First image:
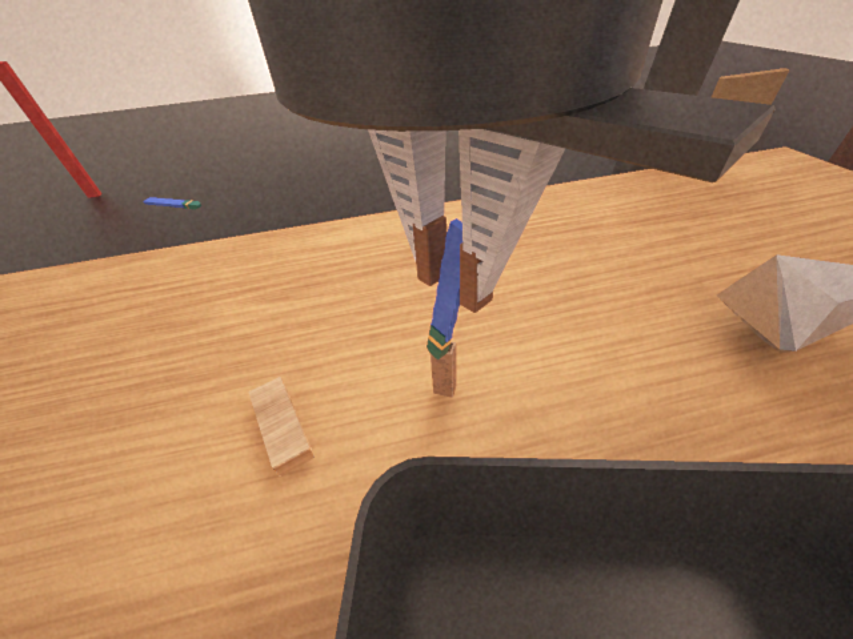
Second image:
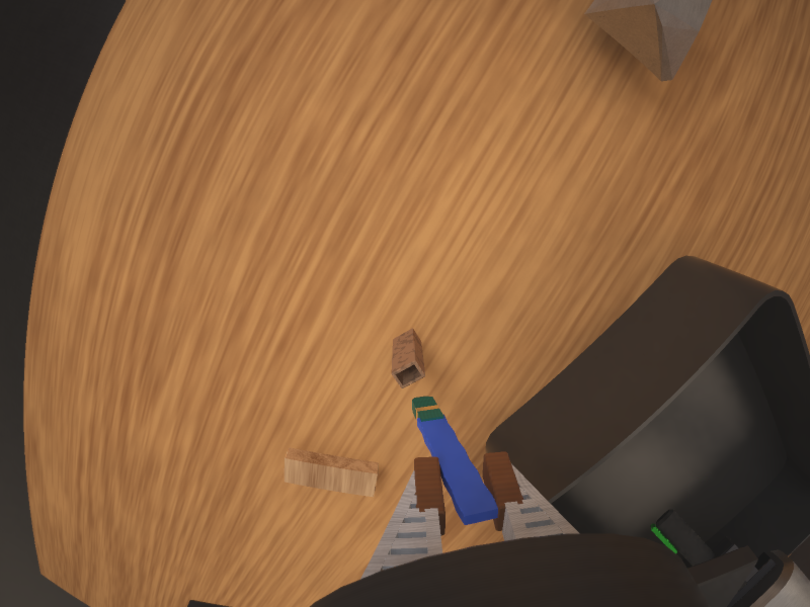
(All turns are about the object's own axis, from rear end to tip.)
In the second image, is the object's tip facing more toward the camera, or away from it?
away

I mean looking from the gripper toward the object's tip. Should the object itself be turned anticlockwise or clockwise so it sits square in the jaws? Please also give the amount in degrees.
clockwise, 0.3°

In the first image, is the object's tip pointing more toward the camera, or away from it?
away
